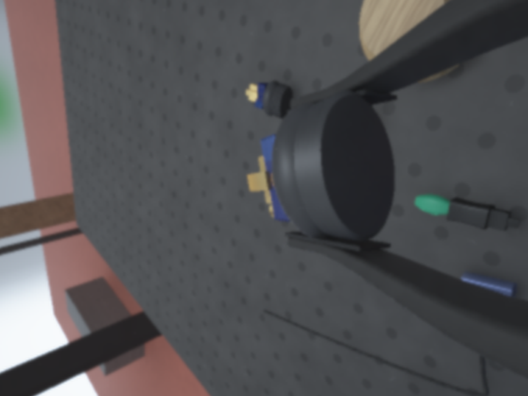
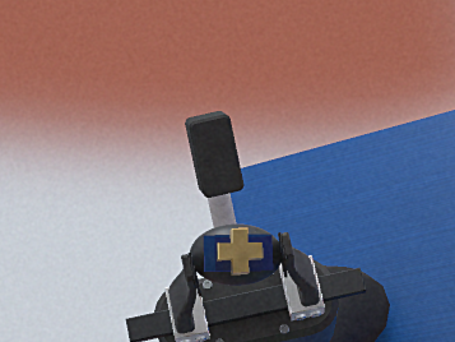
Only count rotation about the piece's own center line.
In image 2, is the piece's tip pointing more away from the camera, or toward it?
toward
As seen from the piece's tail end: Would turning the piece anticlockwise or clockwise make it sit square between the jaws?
clockwise
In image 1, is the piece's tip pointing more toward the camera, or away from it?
away
